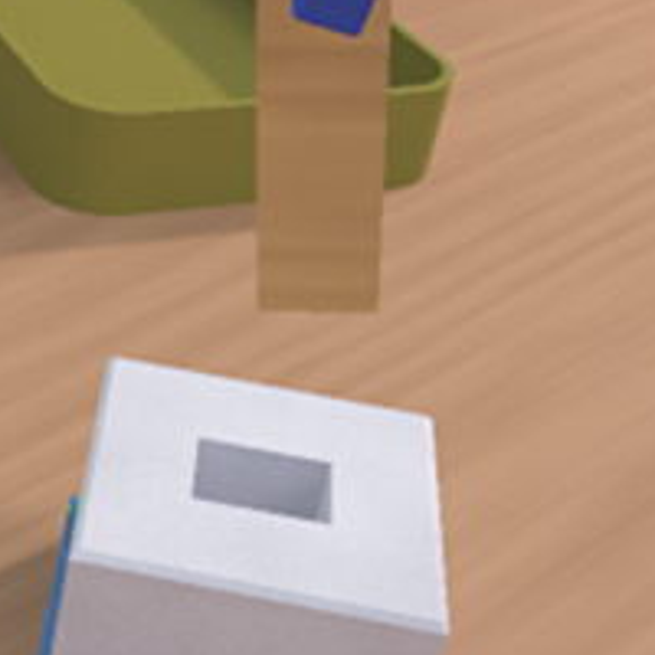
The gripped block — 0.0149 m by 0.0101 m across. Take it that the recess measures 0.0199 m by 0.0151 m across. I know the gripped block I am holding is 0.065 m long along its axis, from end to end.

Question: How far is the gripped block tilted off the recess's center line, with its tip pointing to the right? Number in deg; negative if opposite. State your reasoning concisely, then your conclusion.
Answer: Tip at [317, 291]
30 mm back along its center line: [322, 79]
If it were straight, that would be at [371, 81]
The difference has a component of 48.5 px to the left
At about 8.5 px/mm, that's 48.5 / 8.5 = 5.7 mm
Its top leans asin(5.7 / 30) = 11° that way, so its tip points to the right
So: 11
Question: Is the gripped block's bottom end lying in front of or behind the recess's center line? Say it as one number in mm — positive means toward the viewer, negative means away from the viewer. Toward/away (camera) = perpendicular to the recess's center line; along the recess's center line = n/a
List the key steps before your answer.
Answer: Tip at [317, 291], recess at [263, 480]
Gap along the axis ≈ 37.6 mm
Pushed straight in, it lands at [260, 516]
Its miss has a component of 35.6 px toward the viewer
Scale that way ≈ 4.2 px/mm
Offset = 35.6 / 4.2 = 8.5 mm
So: 8.5
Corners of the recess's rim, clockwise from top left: [197, 436], [332, 462], [332, 526], [191, 498]
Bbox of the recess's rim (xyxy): [191, 436, 332, 526]
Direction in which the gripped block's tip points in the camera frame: [0.10, 0.85, 0.52]
